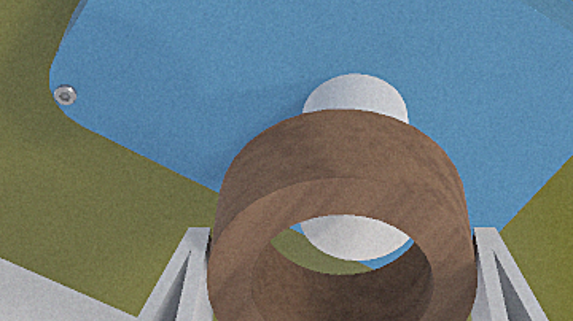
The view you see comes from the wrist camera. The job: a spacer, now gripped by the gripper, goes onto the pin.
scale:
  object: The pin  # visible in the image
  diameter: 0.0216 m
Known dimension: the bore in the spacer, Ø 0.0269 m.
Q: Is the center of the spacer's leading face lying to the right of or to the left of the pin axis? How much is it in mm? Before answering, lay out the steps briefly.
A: Leading end at [342, 211], pin at [358, 215]
Gap along the axis ≈ 15.7 mm
Pushed straight on, it lands at [340, 154]
Its miss has a component of 16.1 px to the left
Scale that way ≈ 5.66 px/mm
Offset = 16.1 / 5.66 = 2.8 mm
Answer: 2.8 mm left

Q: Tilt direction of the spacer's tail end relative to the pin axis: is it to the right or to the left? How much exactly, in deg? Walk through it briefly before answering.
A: Leading end at [342, 211]
10 mm back along its center line: [342, 251]
If it were straight, that would be at [343, 252]
The difference has a component of 0.9 px to the left
At about 6.53 px/mm, that's 0.9 / 6.53 = 0.1 mm
Its tail end leans asin(0.1 / 10) = 1° that way, so its leading end points to the right
Answer: 1 degree left

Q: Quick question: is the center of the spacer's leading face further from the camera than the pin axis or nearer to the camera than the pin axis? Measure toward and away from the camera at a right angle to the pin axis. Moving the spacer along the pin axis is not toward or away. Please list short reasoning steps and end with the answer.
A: Leading end at [342, 211], pin at [358, 215]
Gap along the axis ≈ 15.7 mm
Pushed straight on, it lands at [340, 154]
Its miss has a component of 61.2 px nearer to the camera
Scale that way ≈ 4.5 px/mm
Offset = 61.2 / 4.5 = 13.6 mm
Answer: nearer

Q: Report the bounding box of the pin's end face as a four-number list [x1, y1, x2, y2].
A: [299, 167, 418, 260]
